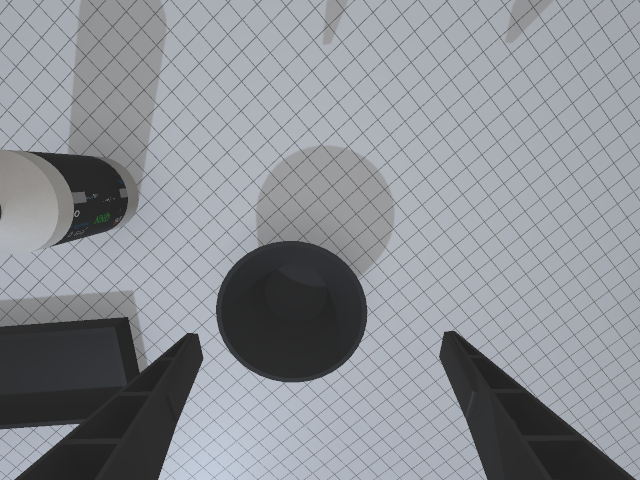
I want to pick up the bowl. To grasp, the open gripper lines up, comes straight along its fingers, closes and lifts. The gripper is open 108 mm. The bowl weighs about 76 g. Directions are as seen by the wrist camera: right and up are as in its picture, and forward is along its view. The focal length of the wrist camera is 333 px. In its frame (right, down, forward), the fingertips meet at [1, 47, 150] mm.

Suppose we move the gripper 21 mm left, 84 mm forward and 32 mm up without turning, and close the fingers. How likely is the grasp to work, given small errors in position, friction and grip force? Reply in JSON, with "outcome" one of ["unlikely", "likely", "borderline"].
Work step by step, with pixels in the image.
Open fingertips: [214, 262] and [368, 261]
Their height above the table: 31 mm
Way in: clear.
The fingers overlap it by 16 mm from their tips.
Width at the pads: 91 mm
Once gripped, the pads press on it about 25° from head-on.
Weight: about 76 g
Center of mass: [294, 301]
The pads can hold that.
Answer: {"outcome": "likely"}

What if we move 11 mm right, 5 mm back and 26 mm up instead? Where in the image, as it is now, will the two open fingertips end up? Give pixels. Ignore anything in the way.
[222, 290] and [470, 288]

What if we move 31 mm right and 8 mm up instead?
[271, 327] and [510, 325]

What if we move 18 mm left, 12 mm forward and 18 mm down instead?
[173, 375] and [396, 373]

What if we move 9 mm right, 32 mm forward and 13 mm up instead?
[238, 303] and [436, 302]

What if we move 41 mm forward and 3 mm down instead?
[226, 328] and [415, 326]

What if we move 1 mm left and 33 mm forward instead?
[221, 326] and [418, 325]

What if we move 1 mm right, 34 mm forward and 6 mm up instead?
[224, 316] and [420, 314]
